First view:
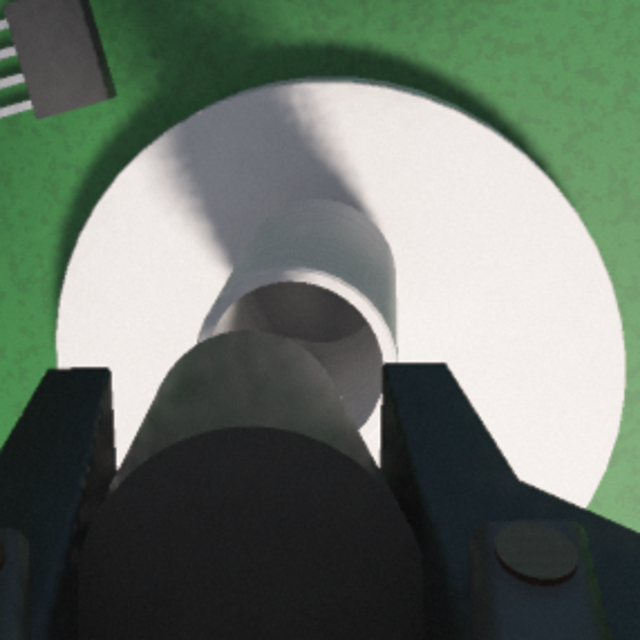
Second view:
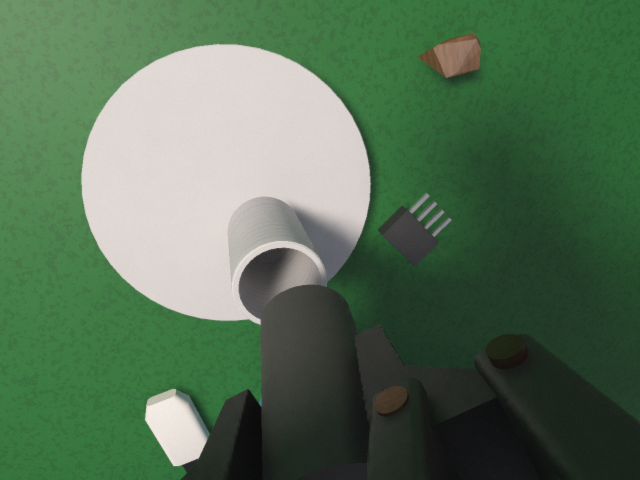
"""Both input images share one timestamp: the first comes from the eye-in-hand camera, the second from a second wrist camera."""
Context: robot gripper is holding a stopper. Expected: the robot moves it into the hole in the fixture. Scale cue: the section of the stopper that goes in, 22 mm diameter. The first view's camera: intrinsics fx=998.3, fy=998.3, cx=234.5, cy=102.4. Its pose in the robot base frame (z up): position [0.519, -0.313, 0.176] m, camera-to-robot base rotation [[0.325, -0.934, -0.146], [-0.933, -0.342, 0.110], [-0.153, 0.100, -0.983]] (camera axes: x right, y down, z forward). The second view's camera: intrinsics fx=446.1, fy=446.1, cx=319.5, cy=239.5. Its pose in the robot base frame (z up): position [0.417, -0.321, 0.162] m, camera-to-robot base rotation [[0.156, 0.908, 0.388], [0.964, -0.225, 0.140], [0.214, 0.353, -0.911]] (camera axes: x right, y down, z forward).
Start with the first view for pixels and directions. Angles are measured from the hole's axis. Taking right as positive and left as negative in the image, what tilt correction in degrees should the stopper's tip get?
6°
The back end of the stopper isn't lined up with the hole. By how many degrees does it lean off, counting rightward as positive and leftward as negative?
+6°
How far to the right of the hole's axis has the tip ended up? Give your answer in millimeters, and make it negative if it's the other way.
-3.2
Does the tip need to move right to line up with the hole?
yes
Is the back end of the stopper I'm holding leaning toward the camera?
Yes.
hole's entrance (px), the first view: (294, 367)
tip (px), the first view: (247, 427)
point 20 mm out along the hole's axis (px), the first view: (276, 436)
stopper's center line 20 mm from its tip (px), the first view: (248, 492)
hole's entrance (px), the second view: (280, 286)
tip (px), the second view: (305, 320)
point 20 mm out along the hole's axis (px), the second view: (292, 325)
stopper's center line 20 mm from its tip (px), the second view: (319, 392)
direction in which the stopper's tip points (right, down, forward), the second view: [-0.15, -0.53, 0.83]
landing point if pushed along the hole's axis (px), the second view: (292, 282)
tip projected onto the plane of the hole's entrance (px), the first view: (269, 361)
